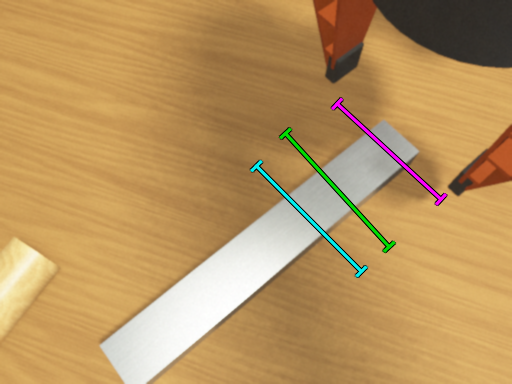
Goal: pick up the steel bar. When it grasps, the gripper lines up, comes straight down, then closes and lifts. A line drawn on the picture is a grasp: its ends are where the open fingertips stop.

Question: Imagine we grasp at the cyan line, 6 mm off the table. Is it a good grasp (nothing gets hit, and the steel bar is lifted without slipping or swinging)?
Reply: Yes
